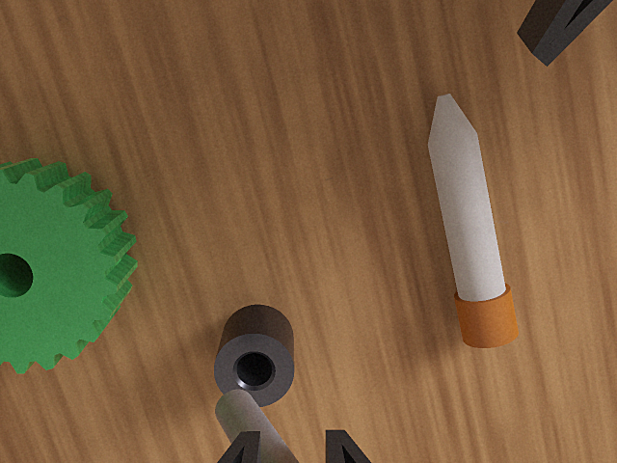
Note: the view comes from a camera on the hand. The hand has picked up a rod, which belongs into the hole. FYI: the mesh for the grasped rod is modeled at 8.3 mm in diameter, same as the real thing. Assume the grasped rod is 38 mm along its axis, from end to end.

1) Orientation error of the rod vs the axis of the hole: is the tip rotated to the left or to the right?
Left

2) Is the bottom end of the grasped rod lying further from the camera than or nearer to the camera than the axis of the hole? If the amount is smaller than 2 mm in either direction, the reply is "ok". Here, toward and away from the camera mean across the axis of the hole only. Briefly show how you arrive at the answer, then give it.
Tip at [234, 407], hole at [254, 371]
Gap along the axis ≈ 21.2 mm
Pushed straight in, it lands at [241, 363]
Its miss has a component of 5.9 px nearer to the camera
Scale that way ≈ 3.86 px/mm
Offset = 5.9 / 3.86 = 1.5 mm
=> ok
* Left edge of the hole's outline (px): [236, 368]
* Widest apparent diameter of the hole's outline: 36 px
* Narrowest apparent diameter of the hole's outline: 33 px
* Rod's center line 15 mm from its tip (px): [258, 445]
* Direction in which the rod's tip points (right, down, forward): [-0.40, -0.23, 0.89]
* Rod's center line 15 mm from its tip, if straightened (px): [227, 448]
